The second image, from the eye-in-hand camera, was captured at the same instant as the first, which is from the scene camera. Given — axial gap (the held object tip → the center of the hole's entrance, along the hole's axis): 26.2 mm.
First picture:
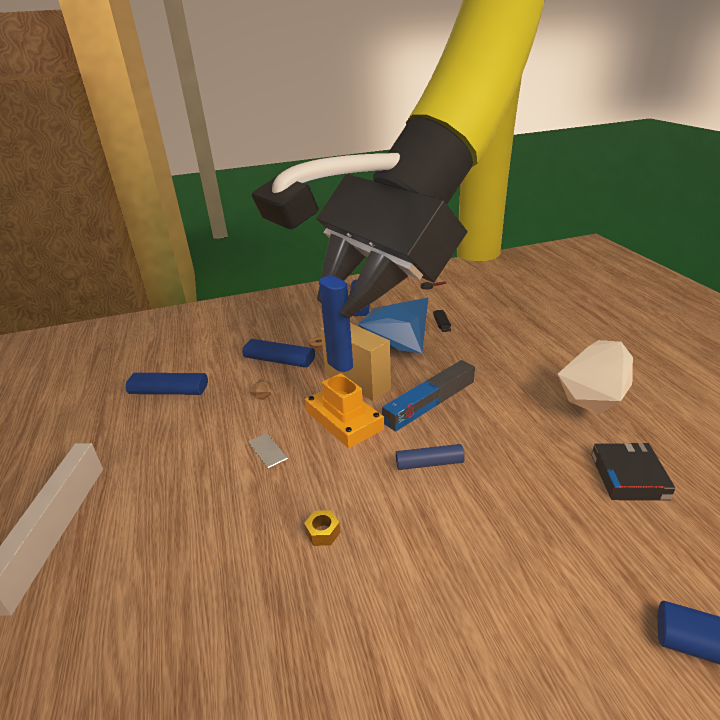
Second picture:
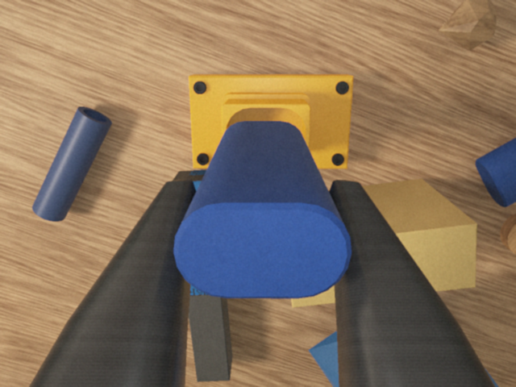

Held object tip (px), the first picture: (340, 364)
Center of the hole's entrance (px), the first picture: (341, 385)
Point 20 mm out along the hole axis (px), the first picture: (340, 369)
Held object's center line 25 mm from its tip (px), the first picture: (338, 343)
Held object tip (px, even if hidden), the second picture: (262, 145)
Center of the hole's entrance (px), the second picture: (265, 133)
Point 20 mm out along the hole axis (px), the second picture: (266, 143)
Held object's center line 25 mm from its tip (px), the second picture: (262, 162)
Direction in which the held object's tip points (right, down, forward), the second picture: [0.01, -0.32, 0.95]
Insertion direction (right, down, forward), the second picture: [0.01, -0.32, 0.95]
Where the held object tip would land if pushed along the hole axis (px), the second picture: (262, 132)
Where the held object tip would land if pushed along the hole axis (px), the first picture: (342, 385)
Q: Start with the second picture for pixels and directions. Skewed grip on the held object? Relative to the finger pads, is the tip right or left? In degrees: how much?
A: 0°
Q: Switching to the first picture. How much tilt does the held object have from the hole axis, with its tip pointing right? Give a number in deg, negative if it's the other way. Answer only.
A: 0
